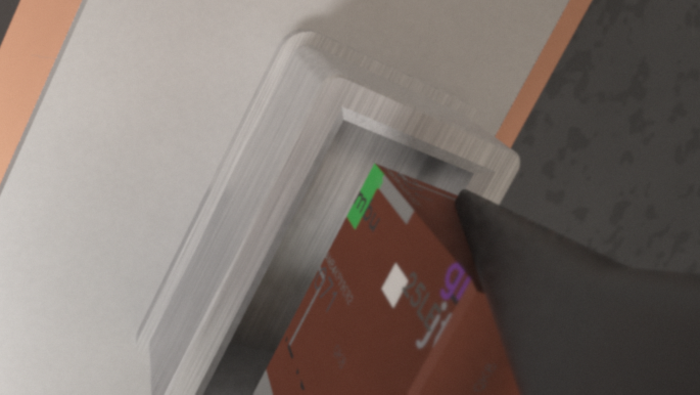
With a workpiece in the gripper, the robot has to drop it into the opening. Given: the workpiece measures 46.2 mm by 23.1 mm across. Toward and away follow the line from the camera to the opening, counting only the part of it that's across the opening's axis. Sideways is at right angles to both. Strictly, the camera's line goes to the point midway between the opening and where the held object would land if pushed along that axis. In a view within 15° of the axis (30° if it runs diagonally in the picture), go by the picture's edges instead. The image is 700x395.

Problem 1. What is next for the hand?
It's lined up and straight, so guide it straight in.

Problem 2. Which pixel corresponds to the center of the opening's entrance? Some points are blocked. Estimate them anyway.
[345, 289]

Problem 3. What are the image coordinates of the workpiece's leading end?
[365, 334]

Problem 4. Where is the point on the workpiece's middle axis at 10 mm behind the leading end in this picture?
[391, 383]

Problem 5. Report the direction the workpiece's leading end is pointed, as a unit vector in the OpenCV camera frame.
[-0.35, -0.31, 0.88]

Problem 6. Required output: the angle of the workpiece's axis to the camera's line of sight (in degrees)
41°

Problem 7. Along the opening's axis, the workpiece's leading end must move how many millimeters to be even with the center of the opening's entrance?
10.8 mm

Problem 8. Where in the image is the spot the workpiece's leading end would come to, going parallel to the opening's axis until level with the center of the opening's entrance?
[343, 291]
